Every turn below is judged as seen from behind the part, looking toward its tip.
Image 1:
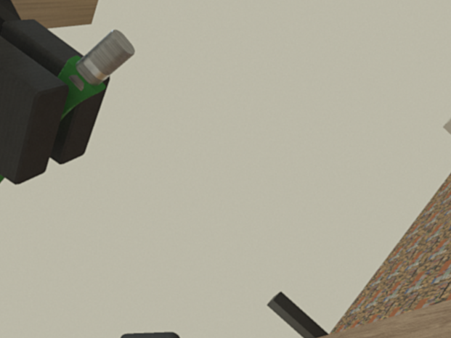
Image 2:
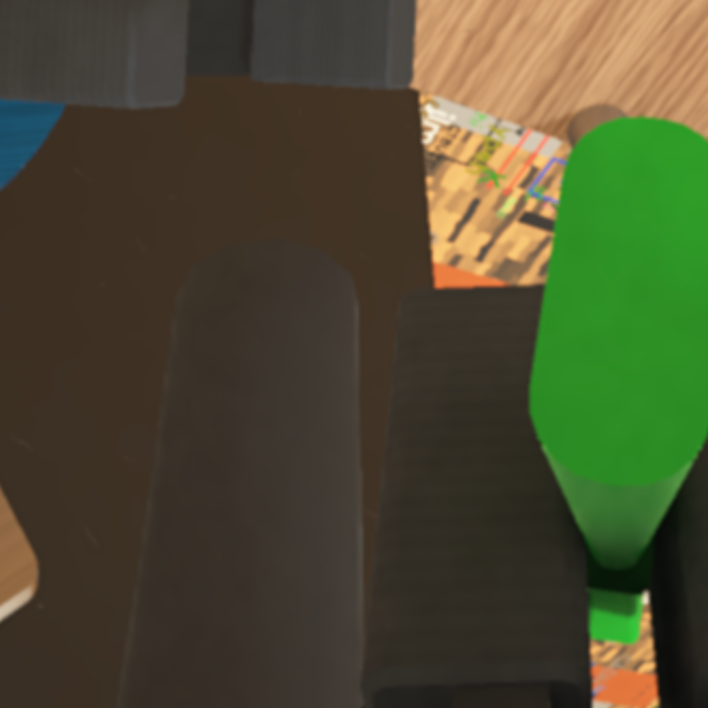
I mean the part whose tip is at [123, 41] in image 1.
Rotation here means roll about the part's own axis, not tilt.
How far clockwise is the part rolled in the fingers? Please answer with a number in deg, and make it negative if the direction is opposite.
10
